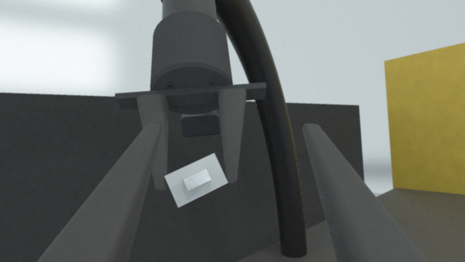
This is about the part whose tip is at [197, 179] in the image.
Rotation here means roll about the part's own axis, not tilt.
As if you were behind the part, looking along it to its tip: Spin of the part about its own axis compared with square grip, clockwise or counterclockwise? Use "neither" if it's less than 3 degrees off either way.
Clockwise
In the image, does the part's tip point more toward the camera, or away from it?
Toward
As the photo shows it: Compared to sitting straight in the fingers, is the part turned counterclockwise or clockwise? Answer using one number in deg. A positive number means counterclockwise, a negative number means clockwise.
20
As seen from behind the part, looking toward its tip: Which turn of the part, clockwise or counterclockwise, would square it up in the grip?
Counterclockwise
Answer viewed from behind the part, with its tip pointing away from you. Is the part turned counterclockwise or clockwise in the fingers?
Clockwise
